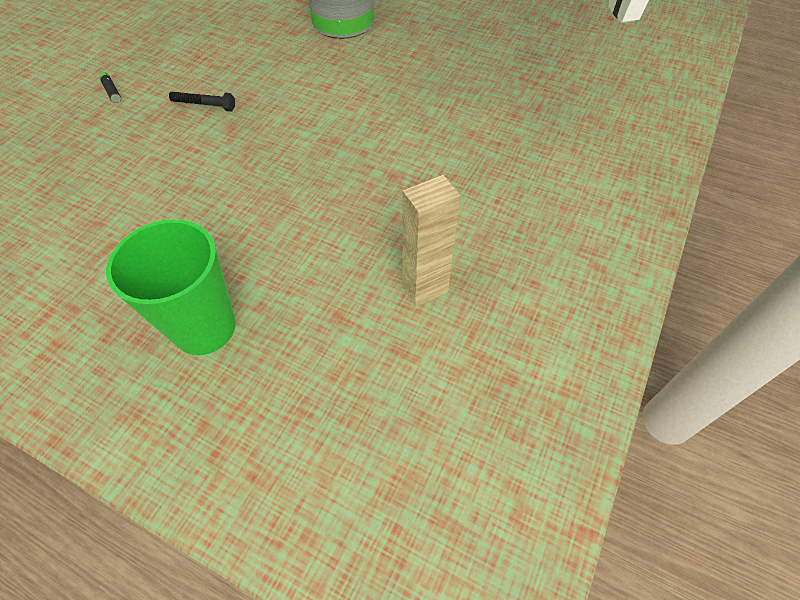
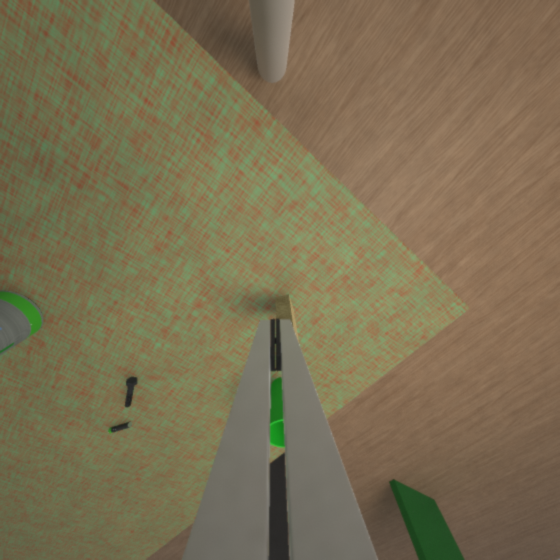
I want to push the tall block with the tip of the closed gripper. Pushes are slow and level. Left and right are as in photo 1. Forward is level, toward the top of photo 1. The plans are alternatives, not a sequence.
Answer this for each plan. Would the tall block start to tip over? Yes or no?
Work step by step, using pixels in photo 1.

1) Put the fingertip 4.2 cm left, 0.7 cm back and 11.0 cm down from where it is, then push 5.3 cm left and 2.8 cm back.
Center of mass: [427, 247]
Path: [507, 183] to [430, 214]
The push is 8.6 cm up, and the edge of the base is 1.5 cm past the center of mass.
Tipping takes table friction over about 0.2, and most tables have more.
Answer: Yes

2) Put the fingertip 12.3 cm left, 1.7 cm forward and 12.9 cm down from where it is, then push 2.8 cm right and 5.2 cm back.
Center of mass: [427, 247]
Path: [389, 178] to [429, 233]
The push is 6.8 cm up, and the edge of the base is 1.0 cm past the center of mass.
Tipping takes table friction over about 0.1, and most tables have more.
Answer: Yes
